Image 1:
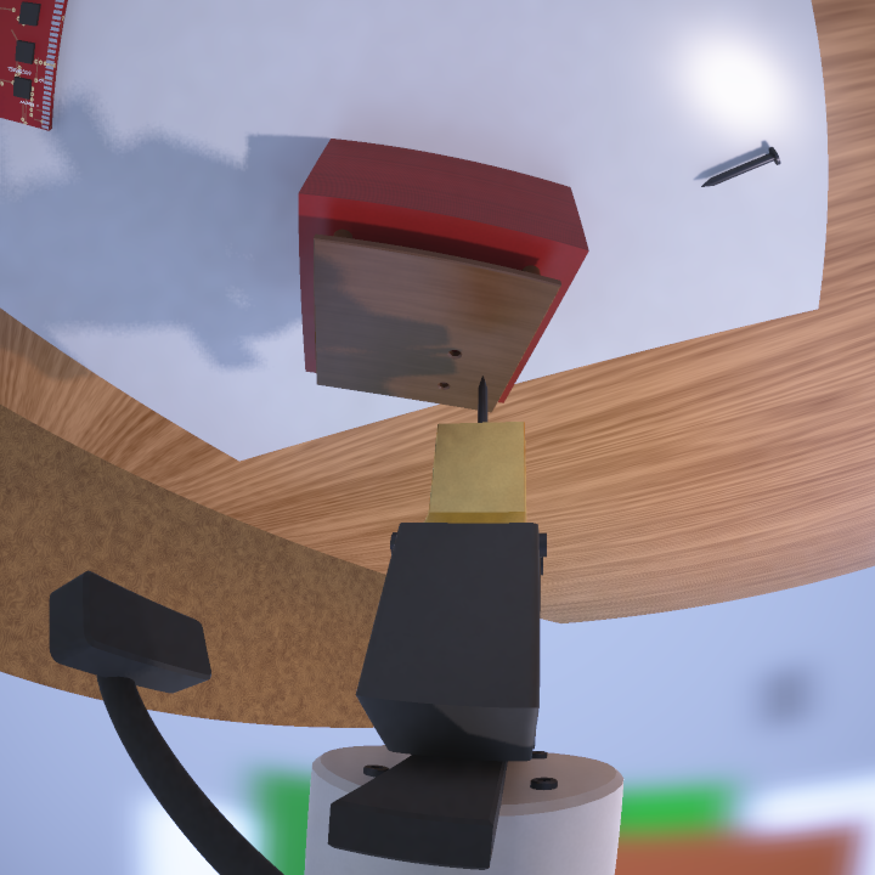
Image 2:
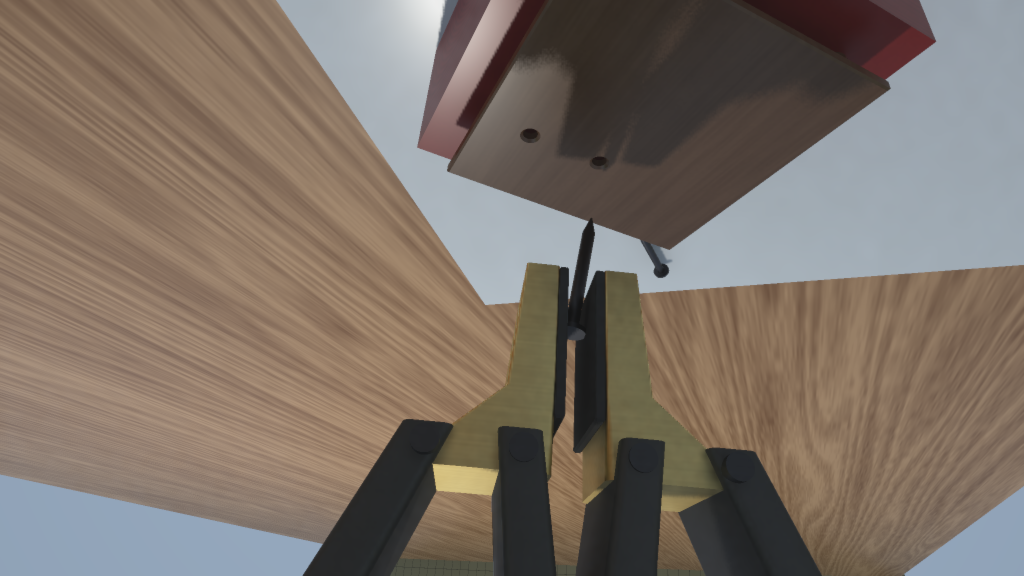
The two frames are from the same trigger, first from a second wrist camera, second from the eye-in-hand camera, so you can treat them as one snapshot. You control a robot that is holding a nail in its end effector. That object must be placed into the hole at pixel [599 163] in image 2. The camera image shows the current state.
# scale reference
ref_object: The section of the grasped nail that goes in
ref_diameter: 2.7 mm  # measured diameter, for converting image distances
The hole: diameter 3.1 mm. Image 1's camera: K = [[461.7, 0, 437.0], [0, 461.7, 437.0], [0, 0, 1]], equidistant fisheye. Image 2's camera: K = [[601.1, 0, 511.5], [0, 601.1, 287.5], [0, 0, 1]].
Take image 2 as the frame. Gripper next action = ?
Tilt the nail's tail end 8° right, pivoting on its tip. Move the nail 2 mm right and 8 mm towards the camera. Then push it straight in.

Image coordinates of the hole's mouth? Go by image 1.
[455, 354]

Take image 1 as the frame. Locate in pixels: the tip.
[482, 376]

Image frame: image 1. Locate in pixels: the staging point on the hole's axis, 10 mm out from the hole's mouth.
[453, 381]

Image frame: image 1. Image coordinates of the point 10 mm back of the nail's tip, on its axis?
[482, 408]

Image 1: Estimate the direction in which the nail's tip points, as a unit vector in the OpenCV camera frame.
[0.04, -0.93, 0.37]

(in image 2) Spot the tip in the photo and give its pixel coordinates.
[591, 218]

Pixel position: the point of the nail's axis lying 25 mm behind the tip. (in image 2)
[572, 319]

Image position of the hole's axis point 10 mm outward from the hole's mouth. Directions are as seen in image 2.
[599, 201]

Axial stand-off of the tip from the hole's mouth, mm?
8 mm

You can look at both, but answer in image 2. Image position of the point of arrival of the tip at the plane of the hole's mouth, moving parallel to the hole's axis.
[591, 187]

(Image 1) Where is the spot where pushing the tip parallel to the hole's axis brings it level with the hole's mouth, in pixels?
[483, 353]

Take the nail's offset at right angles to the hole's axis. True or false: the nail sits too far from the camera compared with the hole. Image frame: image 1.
False

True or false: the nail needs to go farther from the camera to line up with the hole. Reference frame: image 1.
True
